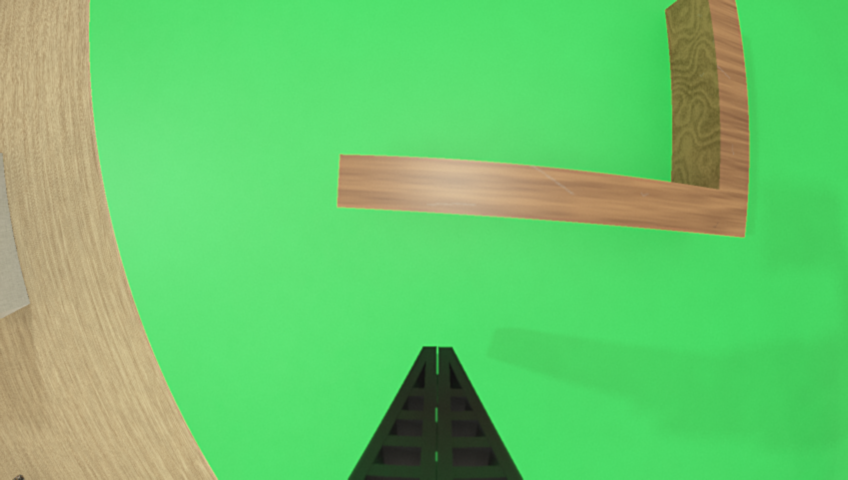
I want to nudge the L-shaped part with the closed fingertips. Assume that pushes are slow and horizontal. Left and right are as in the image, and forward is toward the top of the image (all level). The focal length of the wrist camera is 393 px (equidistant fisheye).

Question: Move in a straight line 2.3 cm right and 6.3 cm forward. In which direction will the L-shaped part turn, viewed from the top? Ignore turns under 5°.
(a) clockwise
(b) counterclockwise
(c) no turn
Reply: a
